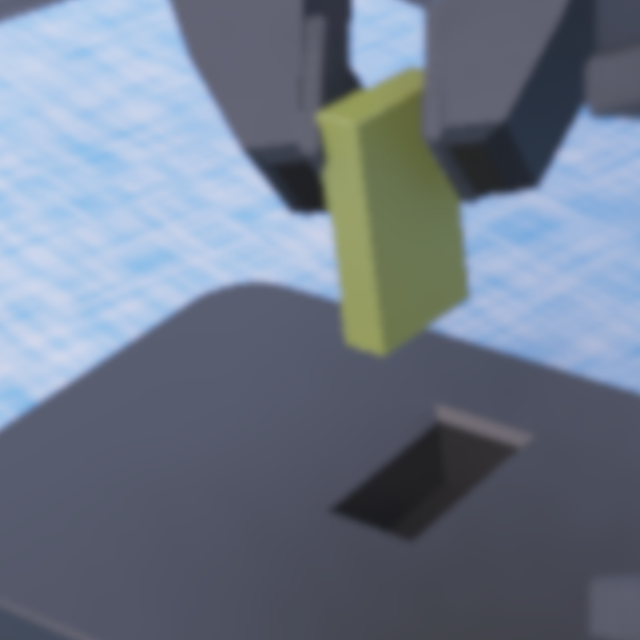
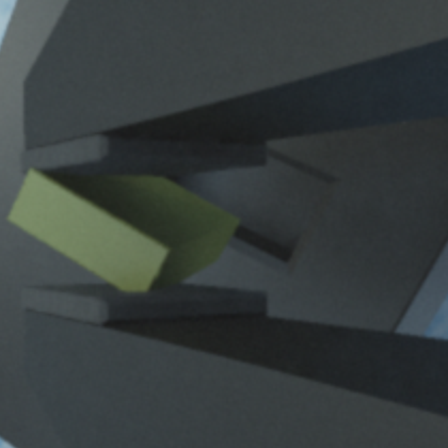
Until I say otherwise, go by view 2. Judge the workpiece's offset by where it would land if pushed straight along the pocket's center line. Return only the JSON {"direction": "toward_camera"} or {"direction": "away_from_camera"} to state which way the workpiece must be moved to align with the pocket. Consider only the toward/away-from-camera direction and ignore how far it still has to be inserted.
{"direction": "toward_camera"}
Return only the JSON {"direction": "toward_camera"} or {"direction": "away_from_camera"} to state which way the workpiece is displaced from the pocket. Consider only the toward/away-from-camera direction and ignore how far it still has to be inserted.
{"direction": "away_from_camera"}
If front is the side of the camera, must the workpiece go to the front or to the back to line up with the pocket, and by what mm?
To the front, 1.8 mm.
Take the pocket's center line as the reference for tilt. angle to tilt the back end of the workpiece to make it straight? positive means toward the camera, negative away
-2°
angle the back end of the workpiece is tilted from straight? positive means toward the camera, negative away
+2°
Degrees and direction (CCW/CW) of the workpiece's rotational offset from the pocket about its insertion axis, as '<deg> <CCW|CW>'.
3 CW
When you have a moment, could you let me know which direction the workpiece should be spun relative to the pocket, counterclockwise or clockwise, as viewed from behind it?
Counterclockwise
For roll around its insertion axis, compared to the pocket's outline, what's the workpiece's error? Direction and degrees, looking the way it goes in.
Clockwise 3°
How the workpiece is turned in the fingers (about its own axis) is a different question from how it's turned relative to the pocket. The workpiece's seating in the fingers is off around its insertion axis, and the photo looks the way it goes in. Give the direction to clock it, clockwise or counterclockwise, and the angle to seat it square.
counterclockwise, 30°
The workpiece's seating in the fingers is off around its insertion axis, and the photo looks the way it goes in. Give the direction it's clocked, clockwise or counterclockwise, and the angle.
clockwise, 30°
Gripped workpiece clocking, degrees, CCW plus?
-30°
